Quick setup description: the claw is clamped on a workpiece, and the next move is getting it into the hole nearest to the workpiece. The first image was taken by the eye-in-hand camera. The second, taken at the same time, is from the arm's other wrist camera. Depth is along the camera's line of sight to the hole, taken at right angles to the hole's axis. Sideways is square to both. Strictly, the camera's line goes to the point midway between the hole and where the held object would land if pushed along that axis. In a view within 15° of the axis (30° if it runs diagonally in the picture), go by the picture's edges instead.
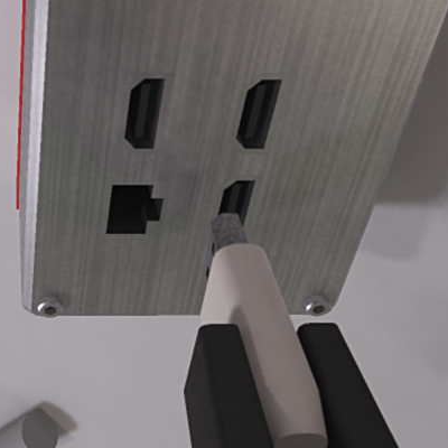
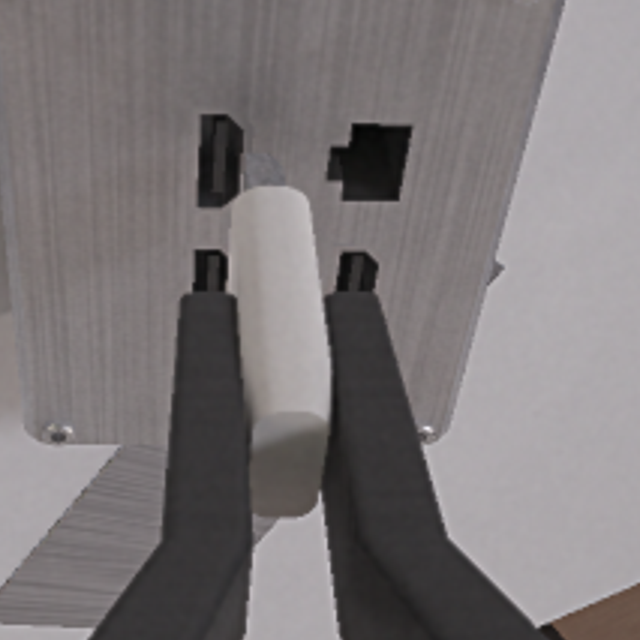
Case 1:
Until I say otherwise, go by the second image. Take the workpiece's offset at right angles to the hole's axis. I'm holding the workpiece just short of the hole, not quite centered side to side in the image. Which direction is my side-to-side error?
Rightward.
